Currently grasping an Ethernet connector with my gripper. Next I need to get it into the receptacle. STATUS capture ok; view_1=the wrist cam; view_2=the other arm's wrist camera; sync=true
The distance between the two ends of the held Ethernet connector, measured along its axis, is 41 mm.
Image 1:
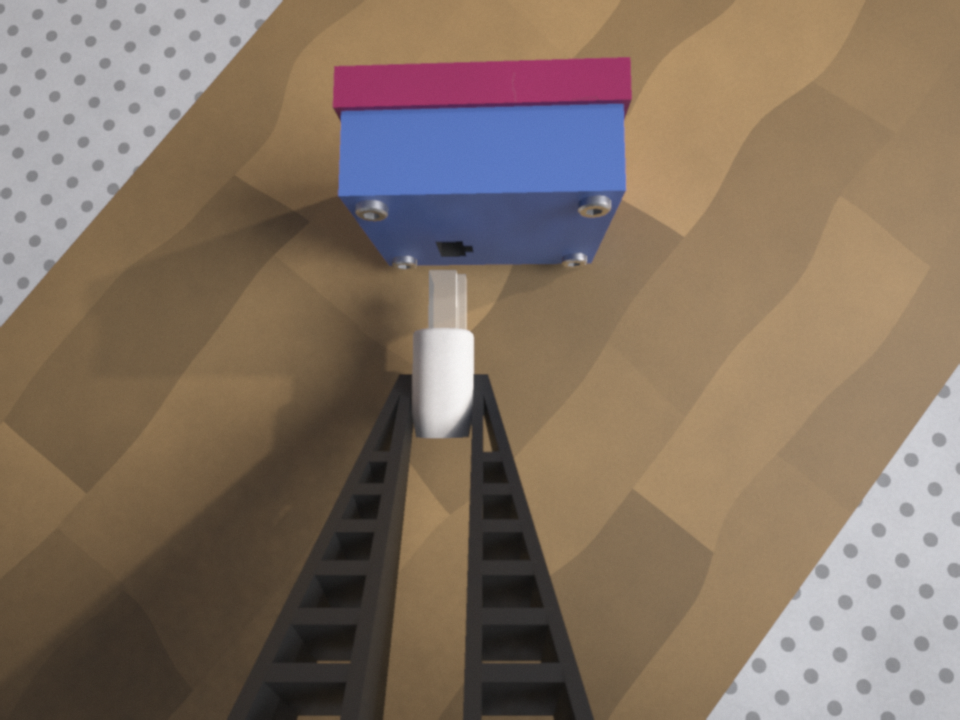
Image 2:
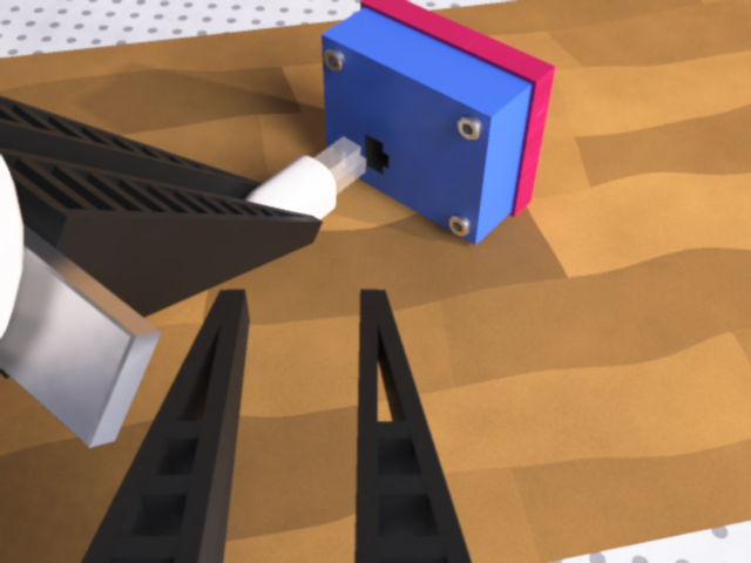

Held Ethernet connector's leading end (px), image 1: x=444, y=276
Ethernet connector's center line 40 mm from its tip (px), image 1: x=443, y=434
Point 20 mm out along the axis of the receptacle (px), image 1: x=450, y=323
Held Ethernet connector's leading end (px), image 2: x=352, y=156
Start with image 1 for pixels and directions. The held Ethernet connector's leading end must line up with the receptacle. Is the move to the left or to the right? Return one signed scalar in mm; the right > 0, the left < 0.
1.7
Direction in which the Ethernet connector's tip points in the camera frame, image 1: [0.00, -0.99, 0.12]
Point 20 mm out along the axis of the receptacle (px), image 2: x=329, y=188
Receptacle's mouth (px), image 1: x=451, y=249
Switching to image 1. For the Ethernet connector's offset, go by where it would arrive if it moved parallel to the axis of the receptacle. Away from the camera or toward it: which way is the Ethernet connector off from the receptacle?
toward
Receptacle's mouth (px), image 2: x=374, y=154
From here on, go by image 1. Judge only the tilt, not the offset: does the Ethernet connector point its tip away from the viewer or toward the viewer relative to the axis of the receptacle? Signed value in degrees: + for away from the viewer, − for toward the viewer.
0.0
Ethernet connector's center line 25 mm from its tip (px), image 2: x=293, y=201
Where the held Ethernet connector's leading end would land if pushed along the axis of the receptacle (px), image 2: x=370, y=142
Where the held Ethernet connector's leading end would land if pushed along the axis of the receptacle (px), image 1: x=444, y=244
